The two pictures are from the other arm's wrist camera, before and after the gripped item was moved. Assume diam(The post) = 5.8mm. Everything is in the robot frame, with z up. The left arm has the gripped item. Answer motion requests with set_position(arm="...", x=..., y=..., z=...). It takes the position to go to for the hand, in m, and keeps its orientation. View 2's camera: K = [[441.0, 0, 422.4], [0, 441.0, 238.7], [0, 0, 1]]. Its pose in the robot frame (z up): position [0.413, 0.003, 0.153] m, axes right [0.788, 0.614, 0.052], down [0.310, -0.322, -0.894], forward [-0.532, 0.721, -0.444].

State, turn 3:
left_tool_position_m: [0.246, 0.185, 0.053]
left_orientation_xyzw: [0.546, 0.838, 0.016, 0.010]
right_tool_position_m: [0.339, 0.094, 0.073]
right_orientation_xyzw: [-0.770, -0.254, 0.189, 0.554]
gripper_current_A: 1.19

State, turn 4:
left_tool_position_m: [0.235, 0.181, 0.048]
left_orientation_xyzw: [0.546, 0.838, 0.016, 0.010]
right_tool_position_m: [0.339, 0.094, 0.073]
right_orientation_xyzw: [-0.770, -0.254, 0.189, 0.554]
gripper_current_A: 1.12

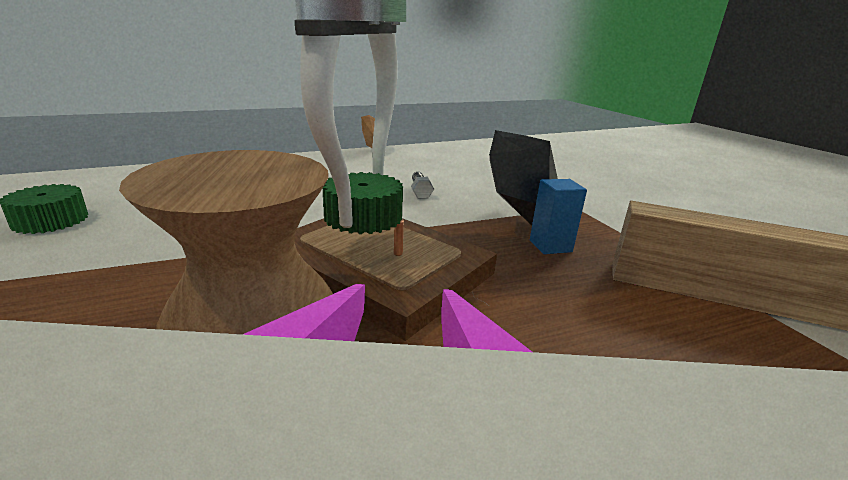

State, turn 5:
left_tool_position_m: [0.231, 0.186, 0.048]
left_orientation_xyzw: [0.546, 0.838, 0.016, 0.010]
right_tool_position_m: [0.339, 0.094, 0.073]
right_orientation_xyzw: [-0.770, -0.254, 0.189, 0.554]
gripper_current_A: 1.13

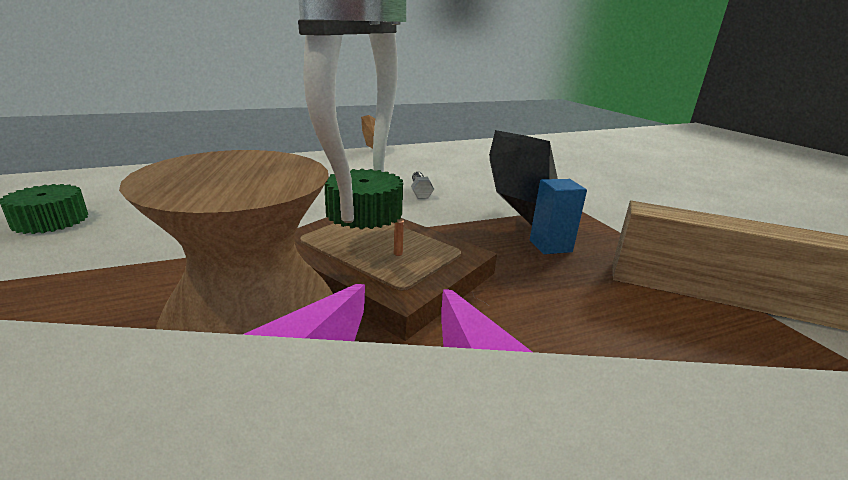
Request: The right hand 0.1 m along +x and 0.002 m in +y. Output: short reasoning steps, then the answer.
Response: Now at [0.339, 0.094, 0.073]
Move by [0.100, 0.002, 0.000]
x: 0.339 + 0.100 = 0.439
y: 0.094 + 0.002 = 0.096
z: 0.073 + 0.000 = 0.073
Answer: set_position(arm="right", x=0.439, y=0.096, z=0.073)
